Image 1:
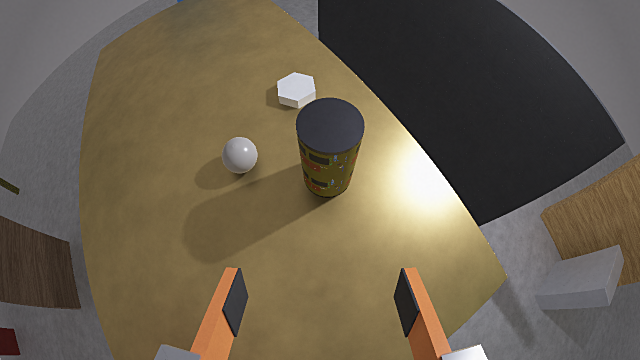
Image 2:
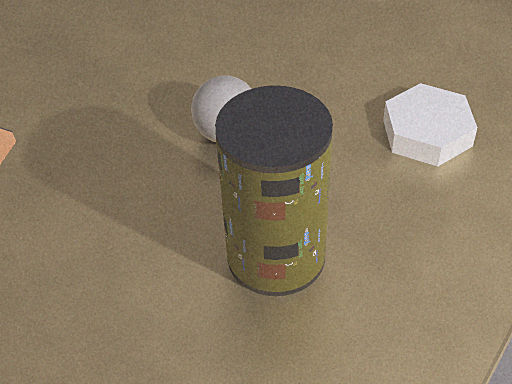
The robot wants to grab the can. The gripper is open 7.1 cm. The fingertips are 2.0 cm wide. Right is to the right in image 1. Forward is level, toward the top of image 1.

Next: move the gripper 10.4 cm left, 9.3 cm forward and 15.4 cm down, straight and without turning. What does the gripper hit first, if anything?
Nothing

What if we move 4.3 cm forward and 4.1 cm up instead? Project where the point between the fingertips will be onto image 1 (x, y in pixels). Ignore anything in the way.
(320, 156)

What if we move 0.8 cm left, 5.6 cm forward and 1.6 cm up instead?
(303, 159)

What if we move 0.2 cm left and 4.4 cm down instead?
(317, 284)

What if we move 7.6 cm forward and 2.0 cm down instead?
(320, 158)

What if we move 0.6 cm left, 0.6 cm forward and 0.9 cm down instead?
(309, 273)

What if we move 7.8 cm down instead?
(320, 282)

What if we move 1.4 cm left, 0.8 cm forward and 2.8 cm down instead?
(296, 270)

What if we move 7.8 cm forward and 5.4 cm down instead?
(320, 177)
